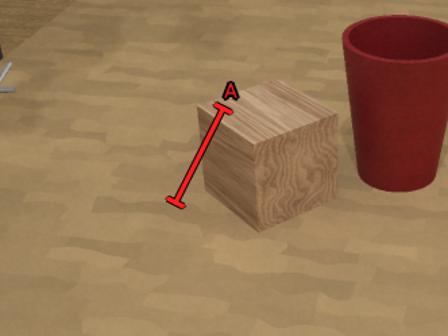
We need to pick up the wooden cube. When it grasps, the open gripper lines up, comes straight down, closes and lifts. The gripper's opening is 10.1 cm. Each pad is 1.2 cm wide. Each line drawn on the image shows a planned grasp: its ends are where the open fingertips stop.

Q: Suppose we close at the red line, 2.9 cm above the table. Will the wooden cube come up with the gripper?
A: No.
